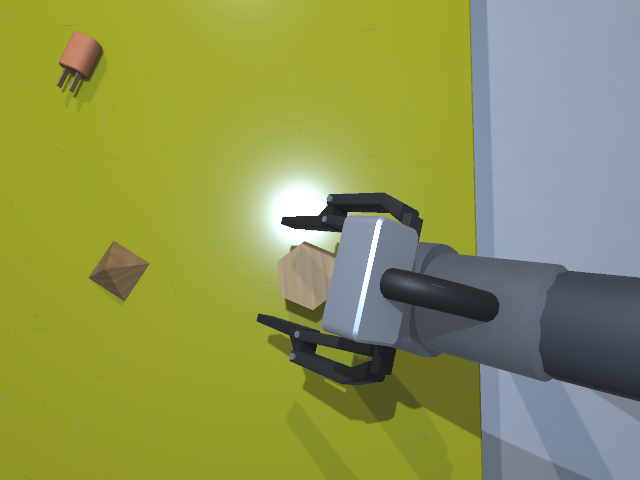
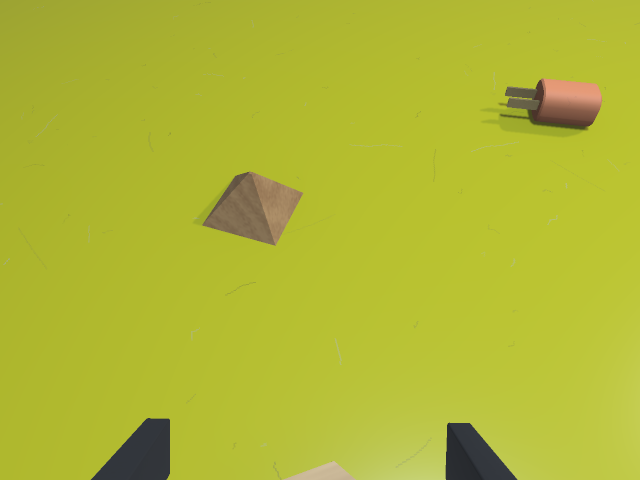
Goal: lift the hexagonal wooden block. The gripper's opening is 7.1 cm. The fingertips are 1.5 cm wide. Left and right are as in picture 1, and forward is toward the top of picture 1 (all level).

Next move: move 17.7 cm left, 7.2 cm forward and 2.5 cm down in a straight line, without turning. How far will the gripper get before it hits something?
All the way
